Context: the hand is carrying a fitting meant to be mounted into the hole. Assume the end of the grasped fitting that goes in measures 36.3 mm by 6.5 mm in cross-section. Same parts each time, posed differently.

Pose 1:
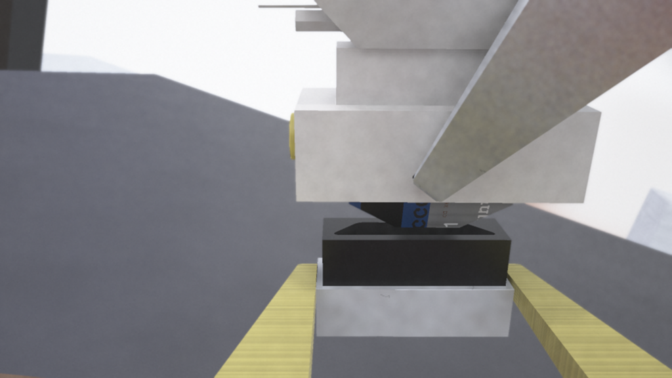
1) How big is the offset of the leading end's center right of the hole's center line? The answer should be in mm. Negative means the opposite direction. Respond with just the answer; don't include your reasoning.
3.1
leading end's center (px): (426, 224)
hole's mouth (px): (412, 228)
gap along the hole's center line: 1.6 mm

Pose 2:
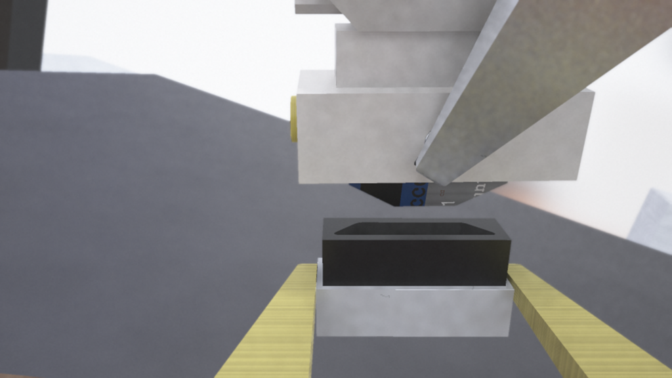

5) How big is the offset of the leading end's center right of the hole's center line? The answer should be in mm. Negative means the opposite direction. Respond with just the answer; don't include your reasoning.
2.3
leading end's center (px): (424, 203)
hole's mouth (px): (412, 228)
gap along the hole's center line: 5.2 mm

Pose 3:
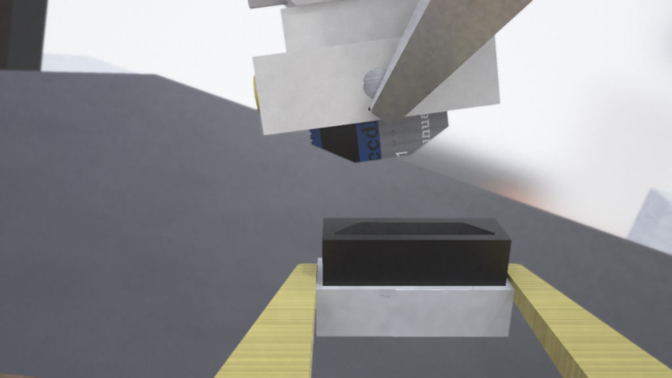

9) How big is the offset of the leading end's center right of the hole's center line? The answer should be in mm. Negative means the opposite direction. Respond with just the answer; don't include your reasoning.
-8.5
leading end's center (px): (381, 158)
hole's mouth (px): (412, 228)
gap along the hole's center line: 10.9 mm

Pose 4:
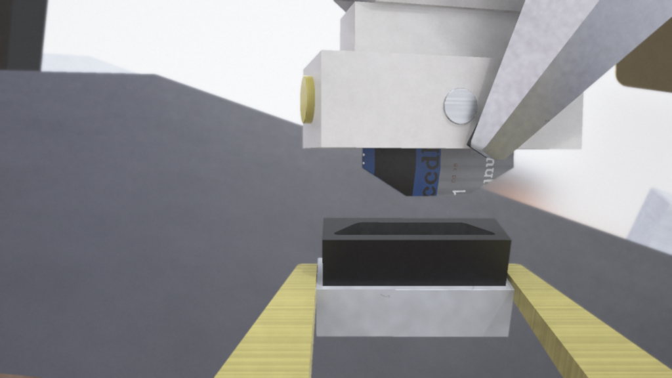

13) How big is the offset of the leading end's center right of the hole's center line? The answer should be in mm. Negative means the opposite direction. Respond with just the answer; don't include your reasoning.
4.6
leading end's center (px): (434, 195)
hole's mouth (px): (412, 228)
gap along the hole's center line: 8.2 mm

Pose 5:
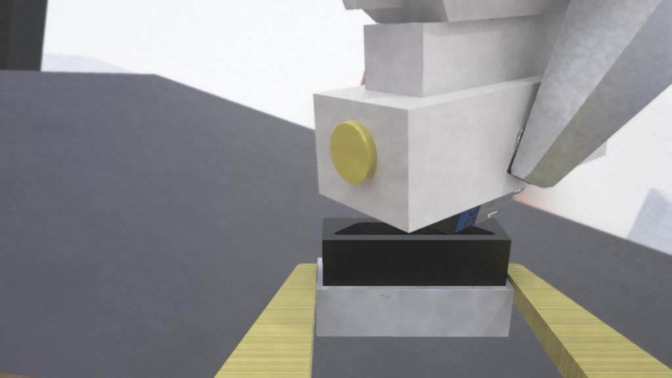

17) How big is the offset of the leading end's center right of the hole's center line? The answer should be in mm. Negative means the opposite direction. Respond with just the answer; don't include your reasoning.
12.2
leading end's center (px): (469, 222)
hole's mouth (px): (412, 228)
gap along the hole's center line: 7.0 mm
